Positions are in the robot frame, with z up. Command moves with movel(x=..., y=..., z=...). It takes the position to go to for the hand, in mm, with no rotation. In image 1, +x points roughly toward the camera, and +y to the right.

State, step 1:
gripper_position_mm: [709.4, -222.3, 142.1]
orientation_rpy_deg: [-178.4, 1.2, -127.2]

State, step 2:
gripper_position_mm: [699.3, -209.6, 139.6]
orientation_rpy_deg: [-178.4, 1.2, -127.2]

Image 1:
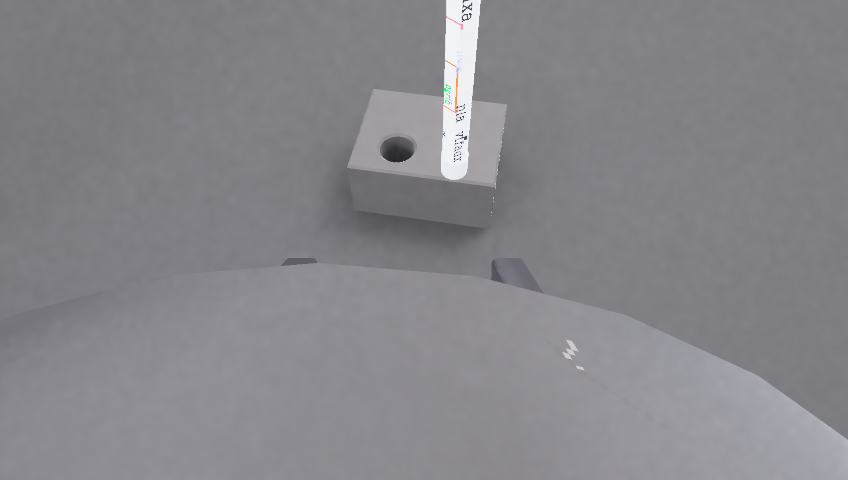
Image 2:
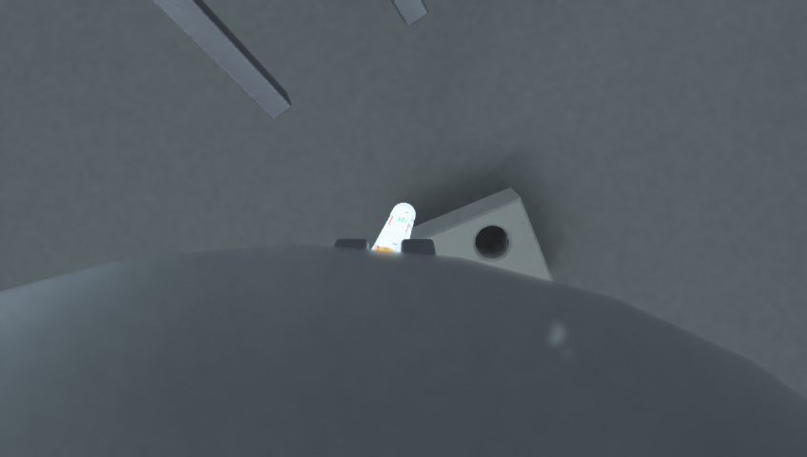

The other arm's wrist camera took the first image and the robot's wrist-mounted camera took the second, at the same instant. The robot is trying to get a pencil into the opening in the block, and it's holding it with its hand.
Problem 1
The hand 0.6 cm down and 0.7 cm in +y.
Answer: movel(x=699.3, y=-202.6, z=133.6)
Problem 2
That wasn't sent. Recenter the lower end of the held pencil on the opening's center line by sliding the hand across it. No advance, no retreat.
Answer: movel(x=662.3, y=-229.3, z=139.6)
